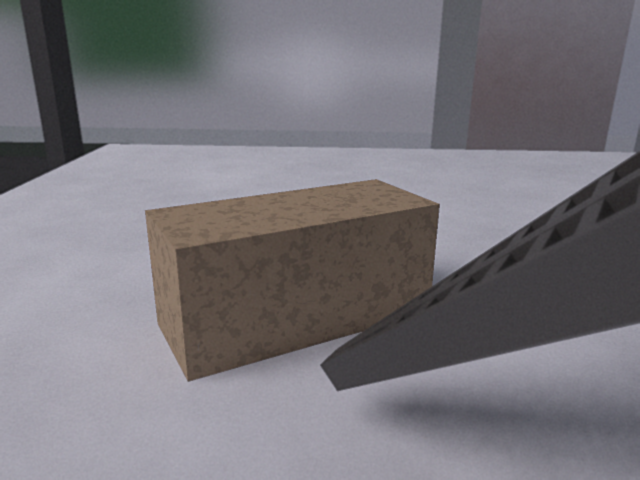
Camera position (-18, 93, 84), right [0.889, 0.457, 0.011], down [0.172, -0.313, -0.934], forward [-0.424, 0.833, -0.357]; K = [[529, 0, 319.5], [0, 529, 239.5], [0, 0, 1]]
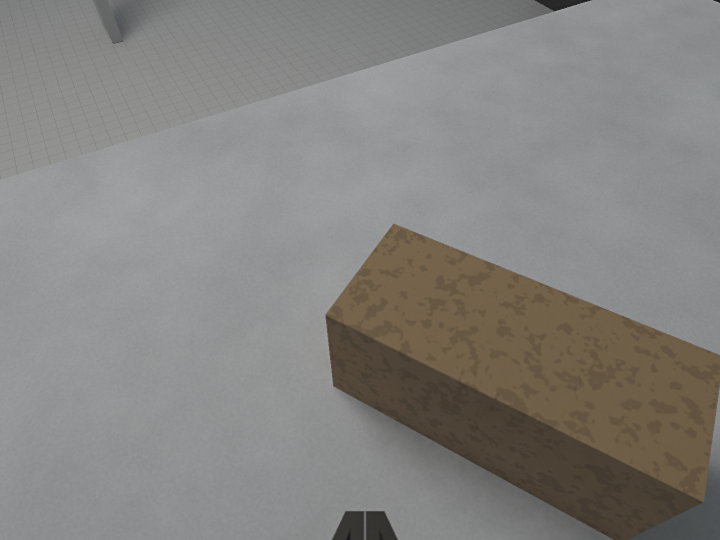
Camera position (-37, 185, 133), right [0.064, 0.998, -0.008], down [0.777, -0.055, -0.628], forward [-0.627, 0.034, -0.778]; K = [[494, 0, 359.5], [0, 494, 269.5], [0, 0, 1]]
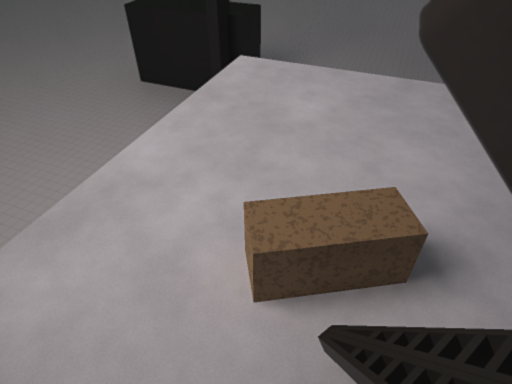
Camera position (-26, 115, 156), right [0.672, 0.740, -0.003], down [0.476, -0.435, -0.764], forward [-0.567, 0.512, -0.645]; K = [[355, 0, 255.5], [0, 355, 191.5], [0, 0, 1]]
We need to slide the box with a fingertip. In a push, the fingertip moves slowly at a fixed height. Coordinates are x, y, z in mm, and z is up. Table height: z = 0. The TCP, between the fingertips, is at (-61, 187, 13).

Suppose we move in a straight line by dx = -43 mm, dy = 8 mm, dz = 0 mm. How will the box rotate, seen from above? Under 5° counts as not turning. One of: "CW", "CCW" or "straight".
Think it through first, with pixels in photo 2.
The push goes from (365, 525) to (383, 349).
In photo 2, it goes mostly up.
The center of mass is at (499, 373). Projected to the push's height, it's at (495, 383).
The push's line passes left of the center of mass.
Pushing up, left of the center of mass, turns it clockwise.
Answer: CW
